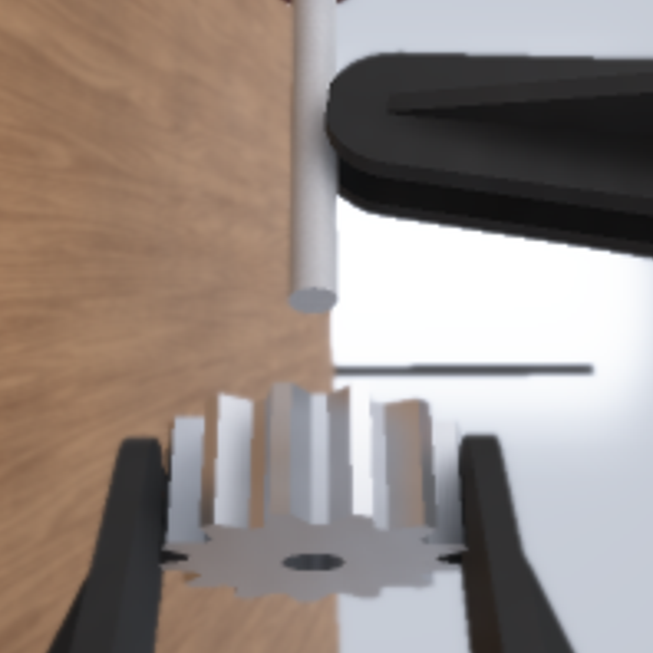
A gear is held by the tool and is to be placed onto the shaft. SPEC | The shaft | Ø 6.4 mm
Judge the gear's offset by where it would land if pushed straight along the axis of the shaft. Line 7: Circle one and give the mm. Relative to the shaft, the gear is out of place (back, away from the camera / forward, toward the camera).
Forward, toward the camera, 1.3 mm
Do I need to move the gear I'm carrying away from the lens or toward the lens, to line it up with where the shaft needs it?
I need to move it away from the lens.
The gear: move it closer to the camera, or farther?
Farther
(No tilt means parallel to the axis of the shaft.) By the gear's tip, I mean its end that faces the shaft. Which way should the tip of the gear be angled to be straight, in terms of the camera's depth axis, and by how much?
Away from the camera, 2.1°
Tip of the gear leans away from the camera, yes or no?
No
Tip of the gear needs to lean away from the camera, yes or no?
Yes
